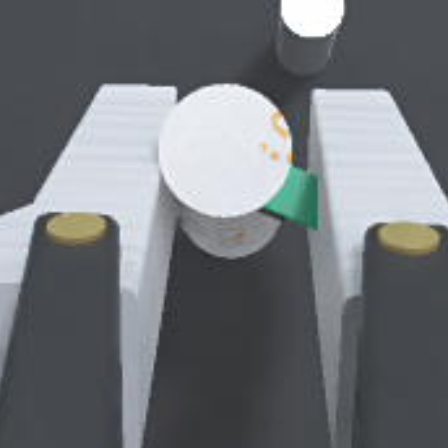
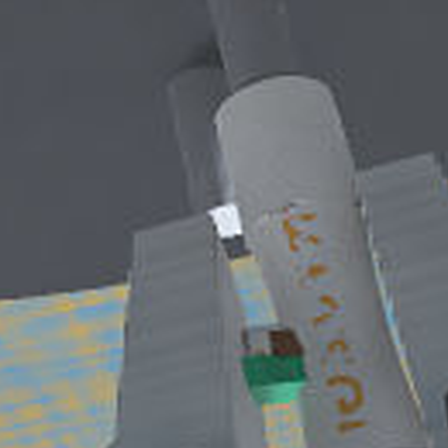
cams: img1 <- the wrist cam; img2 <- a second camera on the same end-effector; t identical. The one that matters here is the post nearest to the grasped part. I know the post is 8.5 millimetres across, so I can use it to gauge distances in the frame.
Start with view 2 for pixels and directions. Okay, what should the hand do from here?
It's lined up and straight, so slide it straight on.

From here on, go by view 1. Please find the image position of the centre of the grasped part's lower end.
(230, 205)

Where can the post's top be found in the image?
(230, 207)

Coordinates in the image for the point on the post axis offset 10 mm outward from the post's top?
(230, 196)

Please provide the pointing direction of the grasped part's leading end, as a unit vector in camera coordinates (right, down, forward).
[0.06, 0.24, 0.97]

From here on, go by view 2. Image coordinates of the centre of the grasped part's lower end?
(273, 108)

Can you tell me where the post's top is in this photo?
(269, 92)

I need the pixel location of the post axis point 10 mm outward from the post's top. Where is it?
(290, 171)

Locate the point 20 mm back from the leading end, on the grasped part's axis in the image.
(319, 275)

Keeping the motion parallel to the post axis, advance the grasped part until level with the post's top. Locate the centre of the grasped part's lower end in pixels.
(269, 92)

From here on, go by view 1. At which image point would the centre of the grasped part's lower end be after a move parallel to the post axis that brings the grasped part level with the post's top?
(230, 207)

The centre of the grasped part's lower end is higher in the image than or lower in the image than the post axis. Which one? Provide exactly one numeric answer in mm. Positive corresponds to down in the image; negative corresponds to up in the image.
0
